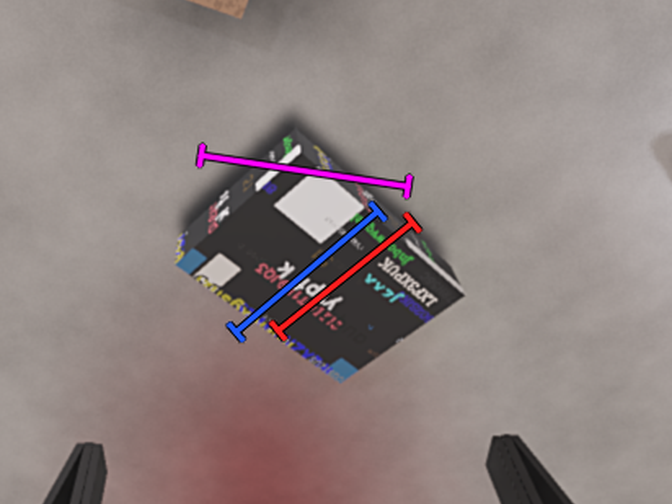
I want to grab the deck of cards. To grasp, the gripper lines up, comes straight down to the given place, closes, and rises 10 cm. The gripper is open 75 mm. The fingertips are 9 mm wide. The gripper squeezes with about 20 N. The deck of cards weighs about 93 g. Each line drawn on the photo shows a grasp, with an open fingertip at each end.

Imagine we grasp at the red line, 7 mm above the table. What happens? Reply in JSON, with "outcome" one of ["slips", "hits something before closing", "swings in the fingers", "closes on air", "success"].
{"outcome": "success"}
